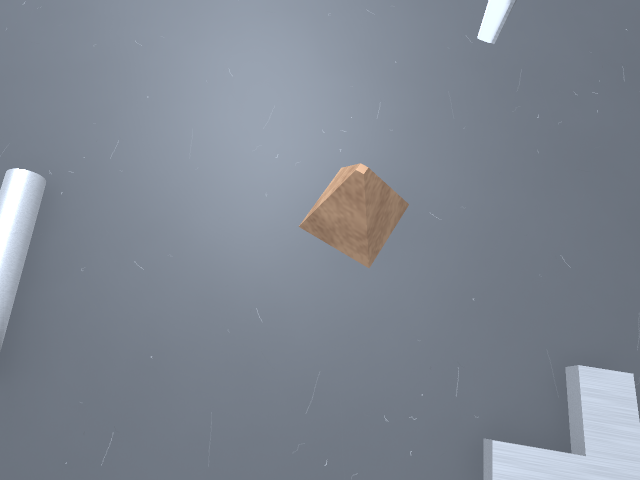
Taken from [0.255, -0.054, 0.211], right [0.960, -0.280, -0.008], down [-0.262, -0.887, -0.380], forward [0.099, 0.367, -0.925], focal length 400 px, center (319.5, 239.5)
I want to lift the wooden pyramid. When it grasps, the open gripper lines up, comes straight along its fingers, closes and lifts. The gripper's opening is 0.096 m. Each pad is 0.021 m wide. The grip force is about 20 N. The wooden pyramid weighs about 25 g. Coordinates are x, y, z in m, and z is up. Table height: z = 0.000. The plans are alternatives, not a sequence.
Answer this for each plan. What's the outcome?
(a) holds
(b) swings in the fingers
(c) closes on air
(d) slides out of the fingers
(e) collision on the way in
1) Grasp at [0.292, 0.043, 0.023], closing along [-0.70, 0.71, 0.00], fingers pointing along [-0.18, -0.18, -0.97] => a
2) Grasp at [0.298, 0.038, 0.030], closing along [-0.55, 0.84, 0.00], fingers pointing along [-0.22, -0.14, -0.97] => a
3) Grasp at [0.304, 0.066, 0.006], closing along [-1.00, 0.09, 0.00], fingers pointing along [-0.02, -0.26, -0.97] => d
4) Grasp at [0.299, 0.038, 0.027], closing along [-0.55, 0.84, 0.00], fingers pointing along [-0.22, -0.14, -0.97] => a
